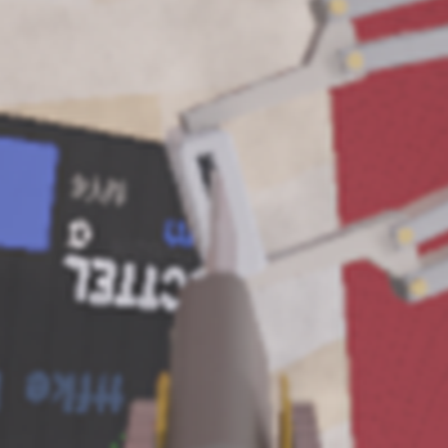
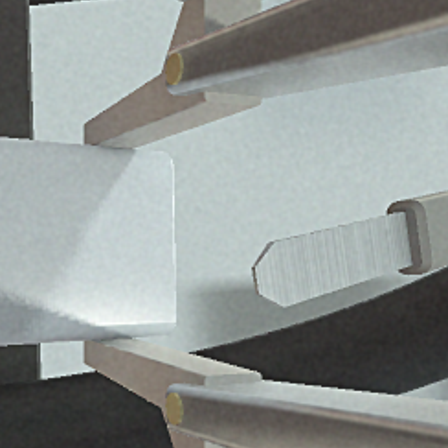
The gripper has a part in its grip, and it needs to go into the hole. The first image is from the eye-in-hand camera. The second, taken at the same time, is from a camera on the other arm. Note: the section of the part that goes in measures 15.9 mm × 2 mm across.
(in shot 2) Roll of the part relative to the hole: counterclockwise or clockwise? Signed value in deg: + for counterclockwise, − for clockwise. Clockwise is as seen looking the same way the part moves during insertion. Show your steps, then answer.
Across its tip, its midline runs from [253, 267] to [257, 293]
Matched to the hole, that would run from [253, 267] to [257, 293]
So it's rolled about 0°
So: 0
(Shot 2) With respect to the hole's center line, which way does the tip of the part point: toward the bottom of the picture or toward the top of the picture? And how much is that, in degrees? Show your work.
Tip at [255, 280]
50 mm back along its center line: [369, 248]
If it were straight, that would be at [399, 278]
The difference has a component of 30.4 px toward the top of the picture
At about 3.69 px/mm, that's 30.4 / 3.69 = 8.2 mm
Its tail end leans asin(8.2 / 50) = 9° that way, so its tip points toward the bottom of the picture
So: 9 degrees down
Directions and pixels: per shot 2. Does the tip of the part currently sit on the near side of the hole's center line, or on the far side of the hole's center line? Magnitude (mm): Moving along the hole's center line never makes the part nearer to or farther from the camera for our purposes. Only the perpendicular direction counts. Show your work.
Tip at [255, 280], hole at [156, 268]
Gap along the axis ≈ 27.3 mm
Pushed straight in, it lands at [157, 282]
Its miss has a component of 0.8 px to the near side
Scale that way ≈ 2.58 px/mm
Offset = 0.8 / 2.58 = 0.3 mm
So: 0.3 mm to the near side
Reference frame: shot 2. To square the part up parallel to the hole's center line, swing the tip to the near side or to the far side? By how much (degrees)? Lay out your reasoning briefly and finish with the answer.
Tip at [255, 280]
50 mm back along its center line: [369, 248]
If it were straight, that would be at [399, 278]
The difference has a component of 25.3 px to the far side
At about 3.09 px/mm, that's 25.3 / 3.09 = 8.2 mm
Its tail end leans asin(8.2 / 50) = 9° that way, so its tip points to the near side
So: 9 degrees to the far side
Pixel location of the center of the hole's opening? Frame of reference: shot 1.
[213, 188]
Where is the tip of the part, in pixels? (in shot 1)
[223, 191]
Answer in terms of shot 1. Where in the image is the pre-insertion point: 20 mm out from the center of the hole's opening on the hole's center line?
[222, 199]
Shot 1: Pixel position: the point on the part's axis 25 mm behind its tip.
[223, 231]
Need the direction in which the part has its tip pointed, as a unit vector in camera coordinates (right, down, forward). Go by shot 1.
[0.00, -0.54, 0.84]
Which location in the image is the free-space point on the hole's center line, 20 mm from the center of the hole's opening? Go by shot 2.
[229, 268]
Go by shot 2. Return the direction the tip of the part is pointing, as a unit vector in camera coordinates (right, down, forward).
[-0.78, 0.15, -0.61]
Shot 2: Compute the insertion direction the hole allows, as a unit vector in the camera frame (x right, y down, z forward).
[-0.88, -0.01, -0.47]
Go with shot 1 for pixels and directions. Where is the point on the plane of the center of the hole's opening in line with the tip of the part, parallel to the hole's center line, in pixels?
[211, 177]
